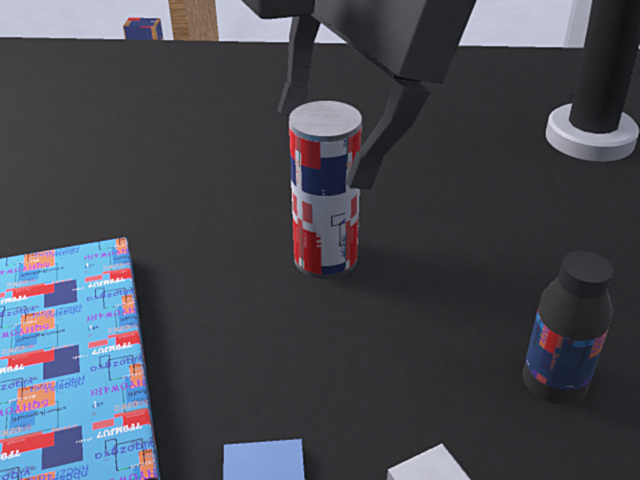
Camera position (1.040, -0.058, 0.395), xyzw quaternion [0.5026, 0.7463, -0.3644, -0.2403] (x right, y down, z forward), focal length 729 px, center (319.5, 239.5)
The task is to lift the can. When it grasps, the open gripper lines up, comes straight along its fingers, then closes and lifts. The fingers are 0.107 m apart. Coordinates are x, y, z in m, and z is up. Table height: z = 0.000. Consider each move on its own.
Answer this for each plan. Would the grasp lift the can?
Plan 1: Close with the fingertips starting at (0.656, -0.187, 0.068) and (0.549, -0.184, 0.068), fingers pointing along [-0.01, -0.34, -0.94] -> No
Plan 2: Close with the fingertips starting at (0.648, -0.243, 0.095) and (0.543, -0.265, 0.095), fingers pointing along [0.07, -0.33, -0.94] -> Yes
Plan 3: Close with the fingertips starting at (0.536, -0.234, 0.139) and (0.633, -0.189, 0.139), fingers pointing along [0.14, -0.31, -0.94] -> No
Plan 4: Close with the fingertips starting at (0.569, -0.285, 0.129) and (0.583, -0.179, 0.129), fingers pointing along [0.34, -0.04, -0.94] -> No
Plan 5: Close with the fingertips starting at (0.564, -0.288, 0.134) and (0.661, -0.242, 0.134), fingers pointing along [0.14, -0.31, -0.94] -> No
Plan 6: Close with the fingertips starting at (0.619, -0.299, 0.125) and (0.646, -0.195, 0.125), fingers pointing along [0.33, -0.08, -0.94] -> No
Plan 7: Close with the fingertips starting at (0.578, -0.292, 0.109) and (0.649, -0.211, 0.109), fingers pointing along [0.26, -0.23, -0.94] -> Yes
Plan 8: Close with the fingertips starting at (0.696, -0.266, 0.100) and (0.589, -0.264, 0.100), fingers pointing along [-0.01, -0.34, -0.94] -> No
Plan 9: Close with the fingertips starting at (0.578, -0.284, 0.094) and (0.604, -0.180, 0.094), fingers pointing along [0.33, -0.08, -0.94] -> Yes
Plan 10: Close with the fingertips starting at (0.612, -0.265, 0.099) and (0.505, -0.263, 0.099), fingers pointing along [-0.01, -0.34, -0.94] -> No
